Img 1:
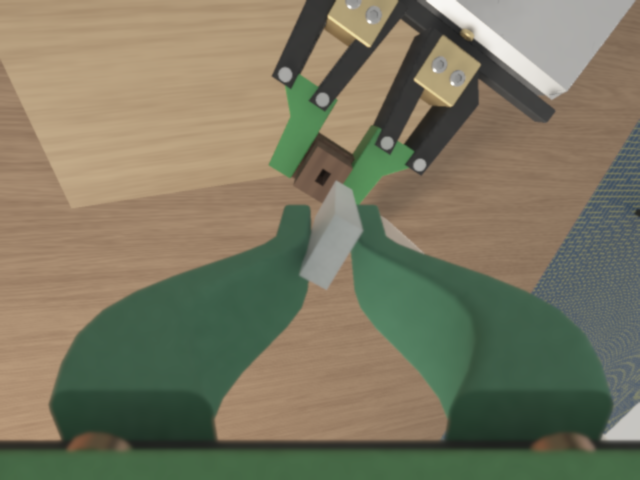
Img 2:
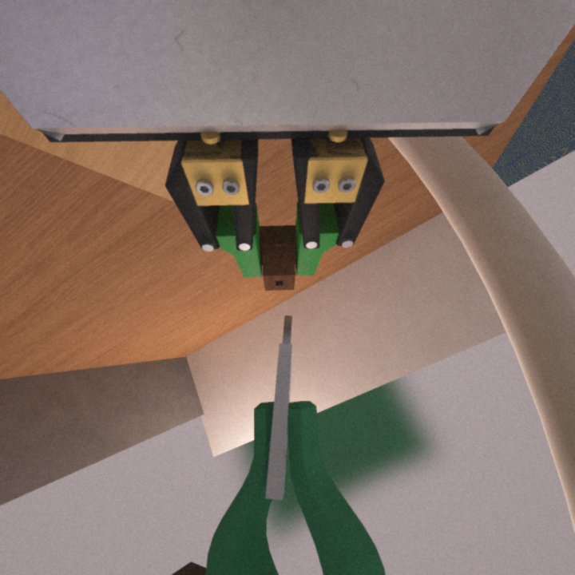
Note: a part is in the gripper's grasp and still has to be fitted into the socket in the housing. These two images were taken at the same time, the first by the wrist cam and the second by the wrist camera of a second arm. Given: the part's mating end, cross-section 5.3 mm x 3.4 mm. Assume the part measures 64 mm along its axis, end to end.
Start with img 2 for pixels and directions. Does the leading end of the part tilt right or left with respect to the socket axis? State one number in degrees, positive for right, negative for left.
6.4
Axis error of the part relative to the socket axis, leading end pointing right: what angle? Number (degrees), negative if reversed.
6.4
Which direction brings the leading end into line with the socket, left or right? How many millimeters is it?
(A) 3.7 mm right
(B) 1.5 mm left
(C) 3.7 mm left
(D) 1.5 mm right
C
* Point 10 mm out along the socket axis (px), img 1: (323, 184)
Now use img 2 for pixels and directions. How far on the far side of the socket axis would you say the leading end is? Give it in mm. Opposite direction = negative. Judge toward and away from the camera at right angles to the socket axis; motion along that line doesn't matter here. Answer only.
-0.3
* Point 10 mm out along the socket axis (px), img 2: (280, 302)
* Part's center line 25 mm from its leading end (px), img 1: (333, 210)
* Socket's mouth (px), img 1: (322, 177)
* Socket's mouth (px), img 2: (279, 283)
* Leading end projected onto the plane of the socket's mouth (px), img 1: (332, 182)
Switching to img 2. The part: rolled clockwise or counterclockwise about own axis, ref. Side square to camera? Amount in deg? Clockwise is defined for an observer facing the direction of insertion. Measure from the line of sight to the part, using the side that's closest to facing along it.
Unclear from this view: somewhere between 15.0° clockwise and 25.0° counterclockwise. I'd look again from closer, or from another side.
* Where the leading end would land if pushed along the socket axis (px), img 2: (287, 282)
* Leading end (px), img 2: (288, 317)
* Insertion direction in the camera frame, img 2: [-0.04, -0.91, 0.41]
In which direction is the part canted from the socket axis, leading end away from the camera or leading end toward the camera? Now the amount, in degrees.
5.2° away
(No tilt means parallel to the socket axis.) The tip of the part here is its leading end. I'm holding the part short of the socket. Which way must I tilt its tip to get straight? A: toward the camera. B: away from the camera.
A
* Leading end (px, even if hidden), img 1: (333, 195)
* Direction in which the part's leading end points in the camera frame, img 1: [0.02, -0.24, 0.97]
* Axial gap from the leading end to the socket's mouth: 17.6 mm
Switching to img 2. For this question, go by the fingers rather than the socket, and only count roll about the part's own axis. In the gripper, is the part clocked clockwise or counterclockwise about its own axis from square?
Clockwise
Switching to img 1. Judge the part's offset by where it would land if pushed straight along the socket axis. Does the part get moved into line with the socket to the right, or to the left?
left
